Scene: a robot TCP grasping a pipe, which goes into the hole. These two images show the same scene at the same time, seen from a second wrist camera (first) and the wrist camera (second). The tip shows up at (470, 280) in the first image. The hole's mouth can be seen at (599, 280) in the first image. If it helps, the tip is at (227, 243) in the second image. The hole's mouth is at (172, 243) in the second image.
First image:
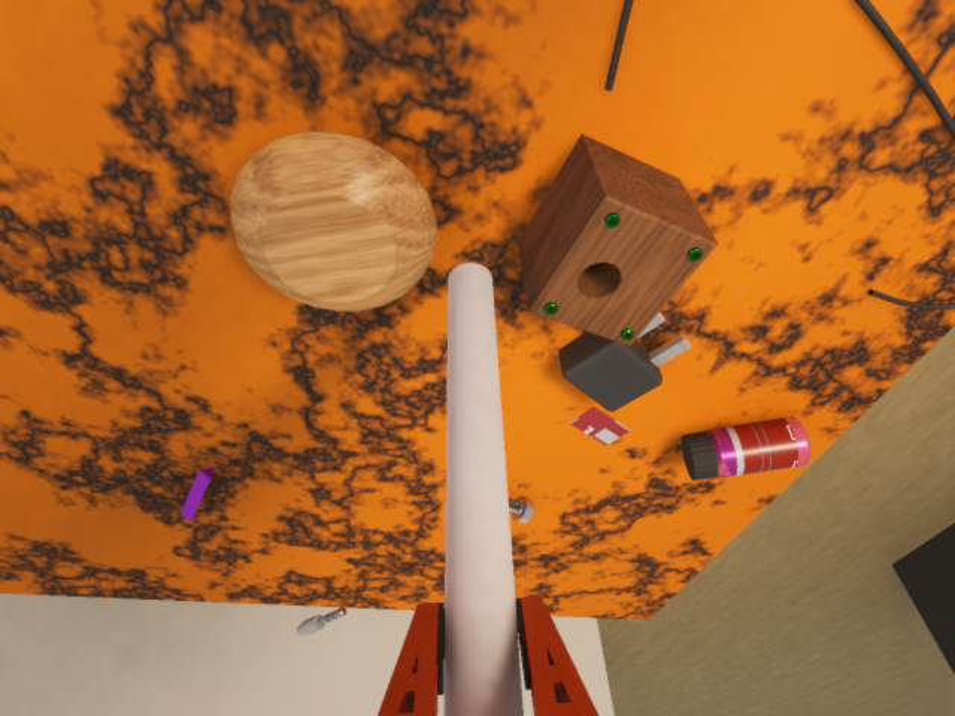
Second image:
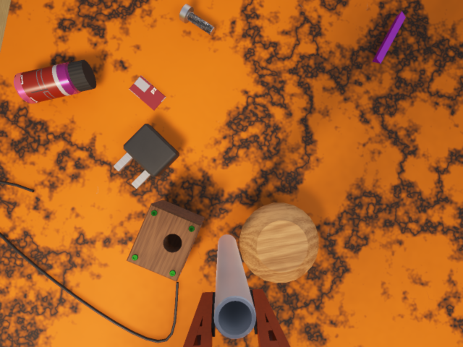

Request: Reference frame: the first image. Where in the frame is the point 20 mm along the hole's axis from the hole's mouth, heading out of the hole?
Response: (612, 321)
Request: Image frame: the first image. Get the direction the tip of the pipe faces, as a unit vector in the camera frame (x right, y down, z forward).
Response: [-0.03, -0.72, 0.69]
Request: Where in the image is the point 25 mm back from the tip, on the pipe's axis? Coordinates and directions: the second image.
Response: (227, 250)
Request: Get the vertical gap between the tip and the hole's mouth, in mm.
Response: 0.4
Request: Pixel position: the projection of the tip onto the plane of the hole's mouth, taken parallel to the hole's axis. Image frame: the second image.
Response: (227, 243)
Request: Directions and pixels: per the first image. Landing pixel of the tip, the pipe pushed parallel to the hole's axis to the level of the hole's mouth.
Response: (470, 280)
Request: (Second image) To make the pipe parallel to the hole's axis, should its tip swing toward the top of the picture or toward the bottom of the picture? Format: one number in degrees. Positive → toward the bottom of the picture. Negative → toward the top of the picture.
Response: -2
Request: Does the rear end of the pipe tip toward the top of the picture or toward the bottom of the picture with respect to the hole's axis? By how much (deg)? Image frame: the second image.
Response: 2° up
